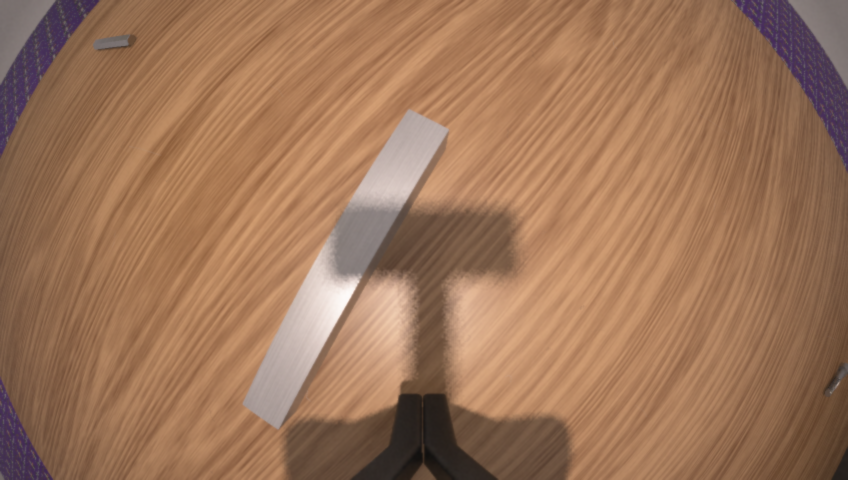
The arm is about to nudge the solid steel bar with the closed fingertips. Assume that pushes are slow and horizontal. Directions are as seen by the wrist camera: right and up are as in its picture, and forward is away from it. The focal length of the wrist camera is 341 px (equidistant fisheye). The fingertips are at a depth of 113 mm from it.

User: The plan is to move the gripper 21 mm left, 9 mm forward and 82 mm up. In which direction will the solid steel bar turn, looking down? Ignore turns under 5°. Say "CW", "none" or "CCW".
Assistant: CCW
